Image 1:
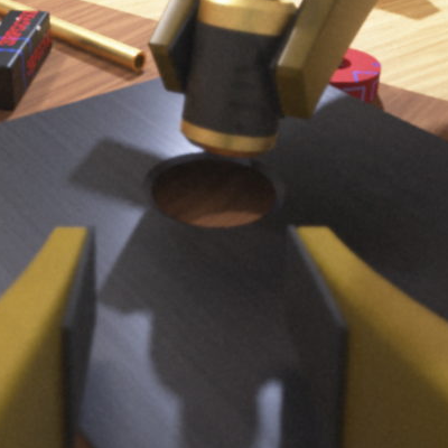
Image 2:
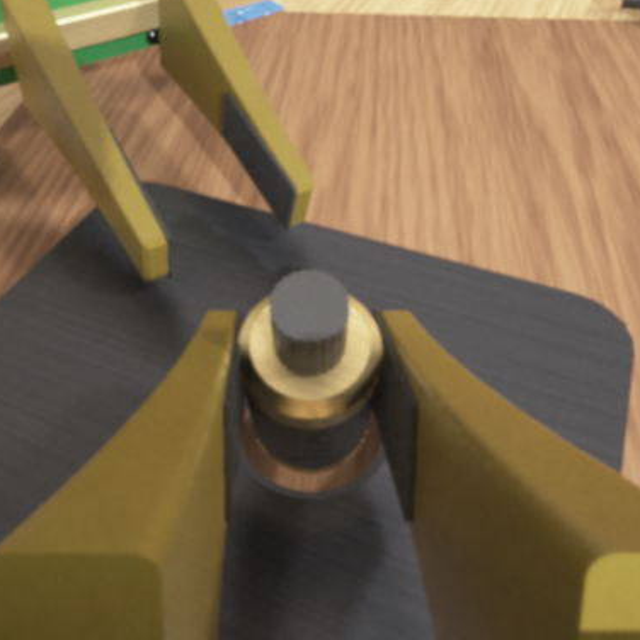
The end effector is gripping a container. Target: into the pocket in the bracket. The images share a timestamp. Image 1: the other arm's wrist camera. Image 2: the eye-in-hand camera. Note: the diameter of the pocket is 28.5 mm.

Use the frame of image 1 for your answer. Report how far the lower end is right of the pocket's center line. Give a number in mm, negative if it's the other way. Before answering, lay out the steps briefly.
Lower end at (225, 145), pocket at (213, 186)
Gap along the axis ≈ 8.7 mm
Pushed straight in, it lands at (223, 177)
Its miss has a component of 9.8 px right
Scale that way ≈ 4.37 px/mm
Offset = 9.8 / 4.37 = 2.2 mm
Final answer: 2.2
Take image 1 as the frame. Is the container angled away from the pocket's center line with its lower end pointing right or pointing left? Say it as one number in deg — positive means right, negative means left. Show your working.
Lower end at (225, 145)
30 mm back along its center line: (249, 12)
If it were straight, that would be at (232, 18)
The difference has a component of 17.0 px right
At about 4.76 px/mm, that's 17.0 / 4.76 = 3.6 mm
Its top leans asin(3.6 / 30) = 7° that way, so its lower end points left
Final answer: -7
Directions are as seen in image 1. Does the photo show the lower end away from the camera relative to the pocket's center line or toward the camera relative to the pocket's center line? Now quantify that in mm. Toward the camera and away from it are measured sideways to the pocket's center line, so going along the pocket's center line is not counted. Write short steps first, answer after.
Image 1: lower end at (225, 145), pocket at (213, 186)
Image 2: lower end at (309, 417), pocket at (311, 423)
Let g be the gap along the axis, d the offset away from image 1's camera, and s the offset to the right in image 1
s ≈ 2.2 mm
In image 1 it looks 9.6 mm out along the axis: 0.84 g + 0.54 d = 9.6
In image 2 it looks 1.1 mm out along the axis: 0.57 g - 0.74 d - 0.36 s = 1.1
Solving: g = 8.7 mm, d = 4.2 mm
Final answer: 4.2 mm away
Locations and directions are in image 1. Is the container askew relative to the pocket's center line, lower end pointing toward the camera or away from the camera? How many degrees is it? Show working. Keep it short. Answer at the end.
If it were straight, the container would be seen about 61° from end-on
It's seen about 76° from end-on
Its top leans 76 - 61 = 15° away from the camera, so its lower end points toward the camera
Final answer: 15° toward
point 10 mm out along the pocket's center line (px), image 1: (215, 148)
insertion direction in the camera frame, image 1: [0.00, 0.87, 0.49]
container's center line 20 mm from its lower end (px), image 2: (309, 377)
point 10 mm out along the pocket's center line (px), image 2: (310, 392)
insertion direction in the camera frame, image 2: [0.04, 0.76, 0.65]
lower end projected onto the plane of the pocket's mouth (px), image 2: (310, 443)
